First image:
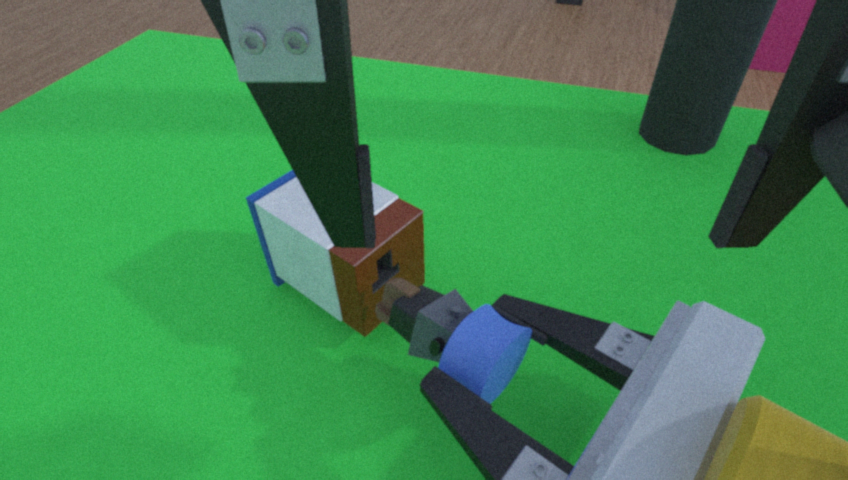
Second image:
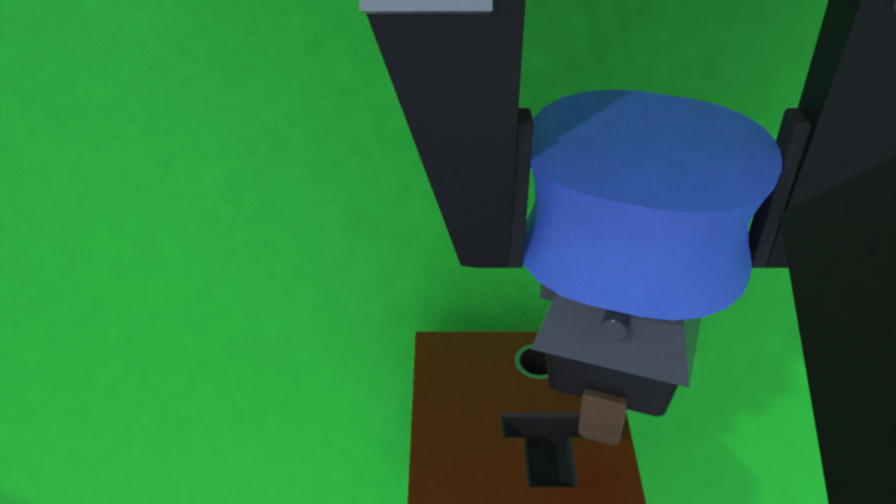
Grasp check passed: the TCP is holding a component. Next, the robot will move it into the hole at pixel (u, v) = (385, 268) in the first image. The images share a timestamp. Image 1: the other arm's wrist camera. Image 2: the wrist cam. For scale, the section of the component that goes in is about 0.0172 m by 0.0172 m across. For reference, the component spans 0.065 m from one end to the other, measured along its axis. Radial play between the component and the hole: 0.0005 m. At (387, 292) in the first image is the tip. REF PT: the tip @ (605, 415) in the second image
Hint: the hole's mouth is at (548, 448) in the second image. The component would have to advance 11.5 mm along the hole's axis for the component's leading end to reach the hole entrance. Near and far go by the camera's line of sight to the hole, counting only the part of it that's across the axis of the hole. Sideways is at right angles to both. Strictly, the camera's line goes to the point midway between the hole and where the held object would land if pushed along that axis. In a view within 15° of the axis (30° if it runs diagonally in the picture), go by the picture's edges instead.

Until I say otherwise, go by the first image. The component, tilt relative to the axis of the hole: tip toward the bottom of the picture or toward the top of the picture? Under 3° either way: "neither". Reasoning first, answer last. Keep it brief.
Tip at (387, 292)
50 mm back along its center line: (476, 349)
If it were straight, that would be at (475, 349)
The difference has a component of 1.0 px toward the top of the picture
At about 2.41 px/mm, that's 1.0 / 2.41 = 0.4 mm
Its back end leans asin(0.4 / 50) = 0° that way
Final answer: neither
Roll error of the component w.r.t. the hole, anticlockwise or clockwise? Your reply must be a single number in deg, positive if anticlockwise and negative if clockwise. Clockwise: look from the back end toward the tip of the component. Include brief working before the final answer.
Across its tip, its midline runs from (385, 304) to (390, 280)
Matched to the hole, that would run from (388, 302) to (386, 282)
So it's rolled about 20° clockwise
Final answer: -20
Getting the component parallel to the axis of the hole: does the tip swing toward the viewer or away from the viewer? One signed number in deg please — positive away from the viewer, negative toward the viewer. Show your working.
If it were straight, the component would be seen about 61° from end-on
It's seen about 62° from end-on
Its back end leans 62 - 61 = 1° away from the viewer, so its tip points toward the viewer
Final answer: 1
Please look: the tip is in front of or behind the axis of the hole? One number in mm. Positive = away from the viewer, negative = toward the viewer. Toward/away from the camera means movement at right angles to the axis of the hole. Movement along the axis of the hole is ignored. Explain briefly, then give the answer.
The first image: tip at (387, 292), hole at (385, 268)
The second image: tip at (605, 415), hole at (548, 448)
Let g be the gap along the axis, d the offset away from the first image's camera, and s the offset downward in the first image
s ≈ 9.0 mm
In the first image it looks 6.8 mm out along the axis: 0.86 g + 0.51 d - 0.01 s = 6.8
In the second image it looks 10.6 mm across the axis (right is positive): -0.68 d + 0.73 s = 10.6
Solving: g = 11.5 mm, d = -5.9 mm
Final answer: -5.9
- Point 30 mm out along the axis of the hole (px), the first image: (433, 298)
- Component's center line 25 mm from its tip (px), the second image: (619, 328)
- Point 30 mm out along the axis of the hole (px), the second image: (560, 352)
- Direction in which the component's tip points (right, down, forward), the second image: [0.01, 0.78, 0.63]
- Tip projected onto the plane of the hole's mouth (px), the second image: (598, 449)
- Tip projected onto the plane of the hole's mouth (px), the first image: (369, 281)
